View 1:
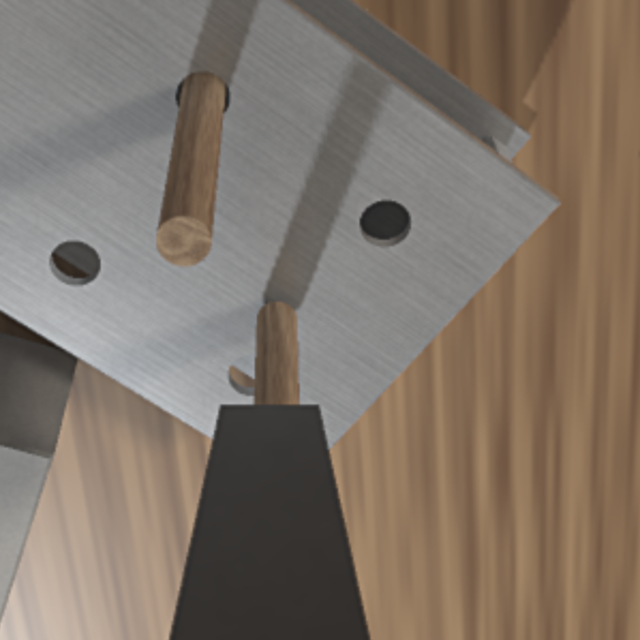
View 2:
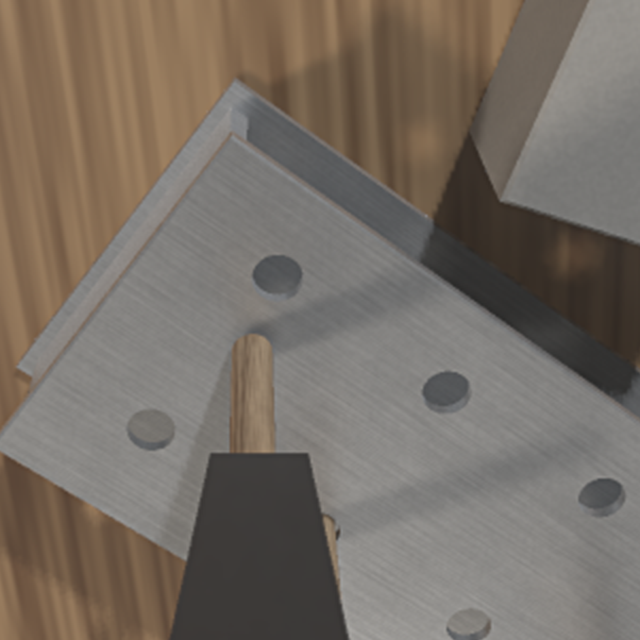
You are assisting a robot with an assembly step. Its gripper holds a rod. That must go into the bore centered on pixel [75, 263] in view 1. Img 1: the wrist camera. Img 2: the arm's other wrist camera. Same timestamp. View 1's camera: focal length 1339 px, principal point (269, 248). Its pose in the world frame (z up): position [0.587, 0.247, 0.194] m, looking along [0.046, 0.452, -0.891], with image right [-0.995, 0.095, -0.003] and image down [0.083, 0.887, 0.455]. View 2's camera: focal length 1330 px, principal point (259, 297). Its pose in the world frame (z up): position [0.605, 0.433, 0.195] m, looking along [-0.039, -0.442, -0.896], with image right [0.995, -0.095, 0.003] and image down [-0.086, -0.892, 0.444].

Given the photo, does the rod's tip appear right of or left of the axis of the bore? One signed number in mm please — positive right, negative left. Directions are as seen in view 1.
+29
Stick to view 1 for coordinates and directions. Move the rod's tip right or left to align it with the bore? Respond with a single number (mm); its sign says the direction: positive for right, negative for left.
-29
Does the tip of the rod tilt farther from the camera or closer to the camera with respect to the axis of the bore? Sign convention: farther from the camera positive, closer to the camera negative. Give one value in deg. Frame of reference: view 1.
+2
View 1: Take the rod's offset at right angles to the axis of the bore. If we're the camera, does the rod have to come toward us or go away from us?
toward us
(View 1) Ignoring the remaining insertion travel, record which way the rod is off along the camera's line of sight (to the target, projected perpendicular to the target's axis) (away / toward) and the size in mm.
Away, 4 mm
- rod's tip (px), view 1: (276, 319)
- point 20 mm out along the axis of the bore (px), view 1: (54, 336)
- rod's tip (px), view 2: (252, 351)
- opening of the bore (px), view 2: (446, 392)
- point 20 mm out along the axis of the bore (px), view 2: (466, 469)
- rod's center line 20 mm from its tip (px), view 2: (252, 430)
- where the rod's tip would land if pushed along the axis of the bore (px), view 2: (252, 345)
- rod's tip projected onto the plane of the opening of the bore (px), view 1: (276, 312)
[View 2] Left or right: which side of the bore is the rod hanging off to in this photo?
left
